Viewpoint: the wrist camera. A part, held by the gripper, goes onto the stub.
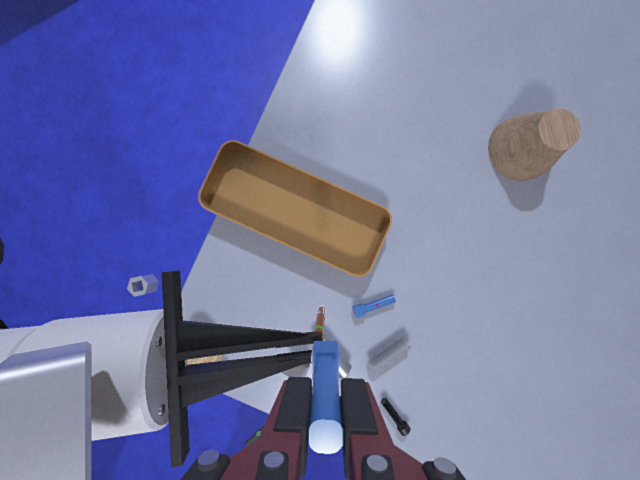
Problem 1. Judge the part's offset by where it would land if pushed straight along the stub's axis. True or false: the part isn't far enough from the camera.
True
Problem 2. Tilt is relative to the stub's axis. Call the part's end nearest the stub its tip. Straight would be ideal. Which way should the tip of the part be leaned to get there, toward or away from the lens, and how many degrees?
Away from the lens, 5°
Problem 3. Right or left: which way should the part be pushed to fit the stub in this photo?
It should be pushed to the left.
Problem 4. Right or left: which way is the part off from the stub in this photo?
It's off to the right.
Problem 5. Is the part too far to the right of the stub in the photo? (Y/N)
Y
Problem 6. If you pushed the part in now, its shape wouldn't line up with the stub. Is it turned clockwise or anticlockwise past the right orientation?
It's turned clockwise past it.
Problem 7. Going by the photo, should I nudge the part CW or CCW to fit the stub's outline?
Nudge it 5° CCW.
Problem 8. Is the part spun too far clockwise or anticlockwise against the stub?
clockwise
